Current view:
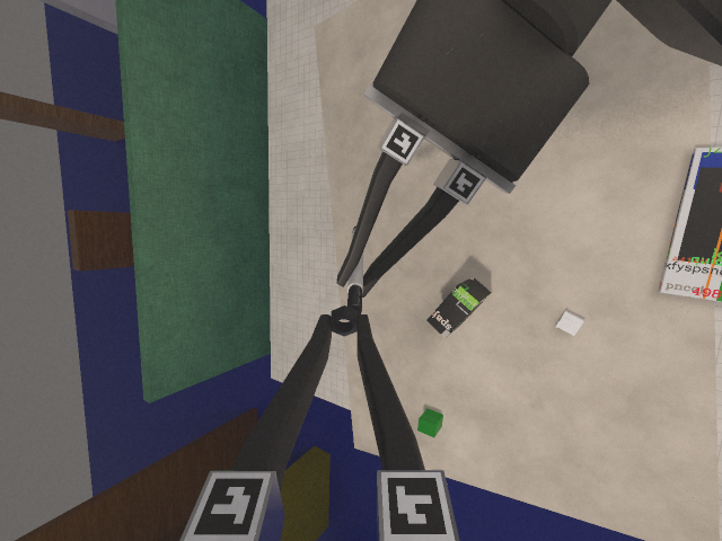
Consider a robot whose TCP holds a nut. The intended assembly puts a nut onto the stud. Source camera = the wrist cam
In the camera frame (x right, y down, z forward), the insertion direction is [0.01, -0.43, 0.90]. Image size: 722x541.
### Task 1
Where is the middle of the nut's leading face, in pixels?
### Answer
(344, 316)

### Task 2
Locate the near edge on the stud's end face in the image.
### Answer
(354, 304)

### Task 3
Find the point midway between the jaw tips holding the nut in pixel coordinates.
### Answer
(344, 325)

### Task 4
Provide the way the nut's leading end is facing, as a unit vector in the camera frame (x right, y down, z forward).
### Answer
[0.01, -0.59, 0.81]

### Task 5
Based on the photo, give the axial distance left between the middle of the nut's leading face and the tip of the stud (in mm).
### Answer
5 mm

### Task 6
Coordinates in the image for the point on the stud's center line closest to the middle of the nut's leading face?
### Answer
(354, 316)

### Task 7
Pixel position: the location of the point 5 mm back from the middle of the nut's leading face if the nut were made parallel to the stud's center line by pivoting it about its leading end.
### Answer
(344, 321)

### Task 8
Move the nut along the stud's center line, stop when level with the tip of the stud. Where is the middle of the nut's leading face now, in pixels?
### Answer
(345, 310)

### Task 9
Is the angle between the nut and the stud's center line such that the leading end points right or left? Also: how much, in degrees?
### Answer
Left, 1°

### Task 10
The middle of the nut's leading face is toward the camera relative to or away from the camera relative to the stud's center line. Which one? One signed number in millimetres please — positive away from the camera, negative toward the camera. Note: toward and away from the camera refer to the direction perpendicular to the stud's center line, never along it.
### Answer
0
